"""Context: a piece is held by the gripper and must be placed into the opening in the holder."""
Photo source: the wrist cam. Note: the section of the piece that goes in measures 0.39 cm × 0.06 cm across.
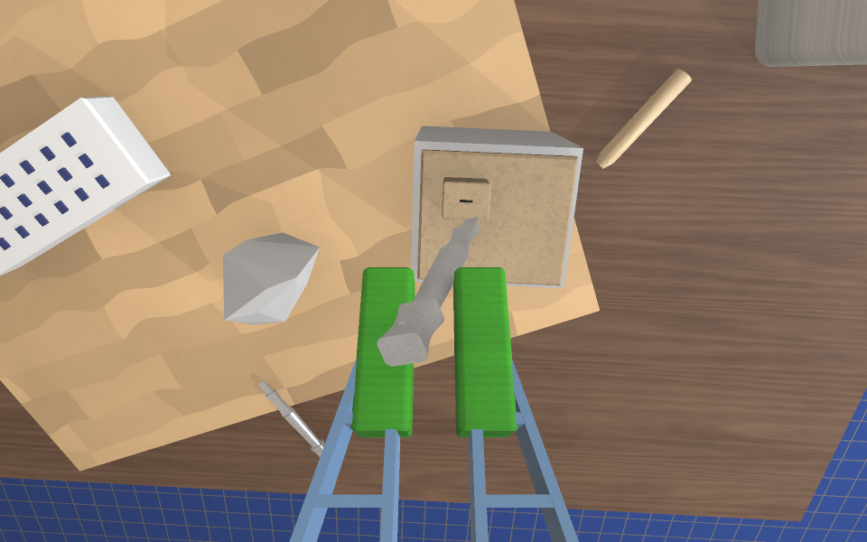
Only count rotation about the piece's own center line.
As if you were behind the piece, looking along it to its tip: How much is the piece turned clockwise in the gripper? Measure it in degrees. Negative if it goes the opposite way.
-20.6

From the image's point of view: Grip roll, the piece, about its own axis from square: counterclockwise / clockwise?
Counterclockwise

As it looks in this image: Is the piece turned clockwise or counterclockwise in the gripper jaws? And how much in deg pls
Counterclockwise, 20.6°

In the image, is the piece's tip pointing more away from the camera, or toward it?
Away

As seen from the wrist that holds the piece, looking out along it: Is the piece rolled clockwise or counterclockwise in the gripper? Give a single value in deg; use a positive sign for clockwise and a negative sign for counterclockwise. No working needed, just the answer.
-20.6
